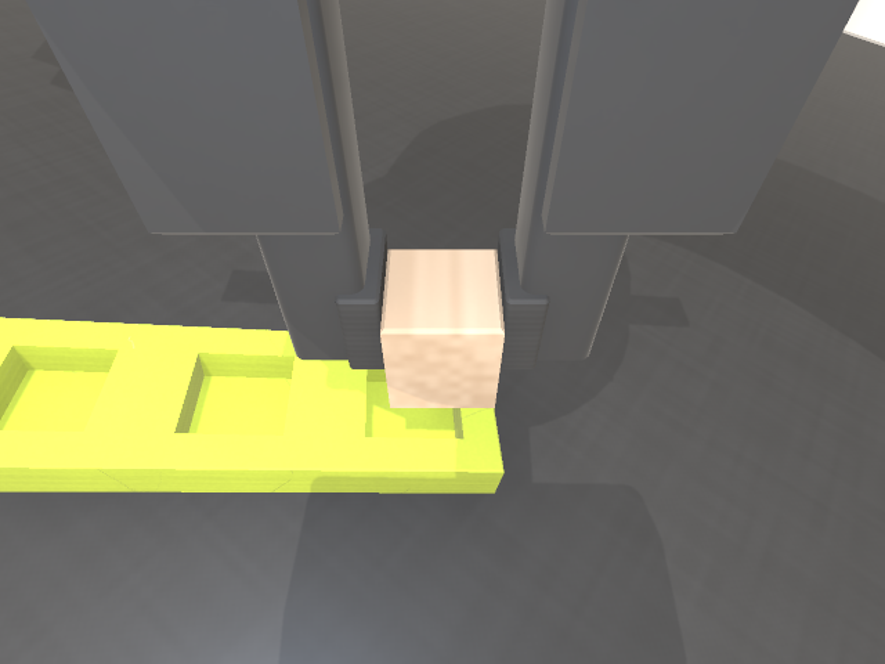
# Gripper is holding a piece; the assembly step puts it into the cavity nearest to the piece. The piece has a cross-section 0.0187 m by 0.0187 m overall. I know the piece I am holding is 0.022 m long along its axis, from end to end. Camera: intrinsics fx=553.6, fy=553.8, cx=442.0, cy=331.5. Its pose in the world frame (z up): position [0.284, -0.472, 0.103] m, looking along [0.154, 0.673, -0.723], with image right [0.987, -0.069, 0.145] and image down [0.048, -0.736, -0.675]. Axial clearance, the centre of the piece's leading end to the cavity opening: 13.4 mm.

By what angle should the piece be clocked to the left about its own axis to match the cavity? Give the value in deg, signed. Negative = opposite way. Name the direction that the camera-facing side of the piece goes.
-4
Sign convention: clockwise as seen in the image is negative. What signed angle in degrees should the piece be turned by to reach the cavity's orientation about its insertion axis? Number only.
4
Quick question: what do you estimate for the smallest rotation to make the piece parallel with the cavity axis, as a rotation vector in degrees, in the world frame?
[-3, 9, 0]
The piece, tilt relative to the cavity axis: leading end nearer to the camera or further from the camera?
further
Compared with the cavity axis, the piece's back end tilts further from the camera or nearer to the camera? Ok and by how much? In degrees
nearer, 5°
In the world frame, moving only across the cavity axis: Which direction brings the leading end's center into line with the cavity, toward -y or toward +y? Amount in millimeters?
+y, 2.5 mm
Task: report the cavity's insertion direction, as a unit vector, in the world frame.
[0.00, 0.00, -1.00]
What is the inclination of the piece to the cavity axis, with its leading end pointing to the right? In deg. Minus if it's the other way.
8
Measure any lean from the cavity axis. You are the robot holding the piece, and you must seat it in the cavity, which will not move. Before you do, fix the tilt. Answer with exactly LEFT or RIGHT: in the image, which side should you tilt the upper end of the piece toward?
RIGHT
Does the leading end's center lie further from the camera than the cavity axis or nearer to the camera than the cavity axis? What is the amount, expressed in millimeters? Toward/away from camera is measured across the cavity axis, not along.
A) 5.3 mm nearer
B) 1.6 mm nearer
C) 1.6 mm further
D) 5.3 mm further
B
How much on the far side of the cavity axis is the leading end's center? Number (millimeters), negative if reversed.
-1.6
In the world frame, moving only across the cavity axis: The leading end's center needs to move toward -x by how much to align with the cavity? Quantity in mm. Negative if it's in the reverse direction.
4.0
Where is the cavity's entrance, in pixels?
(413, 397)
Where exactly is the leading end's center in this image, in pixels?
(442, 367)
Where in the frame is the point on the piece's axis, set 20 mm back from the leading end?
(442, 294)
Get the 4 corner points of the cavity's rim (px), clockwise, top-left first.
(367, 359), (455, 363), (463, 438), (364, 437)
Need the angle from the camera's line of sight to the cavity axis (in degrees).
36°
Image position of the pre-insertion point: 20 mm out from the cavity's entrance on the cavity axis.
(425, 333)
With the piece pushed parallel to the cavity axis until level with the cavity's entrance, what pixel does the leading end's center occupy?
(433, 407)
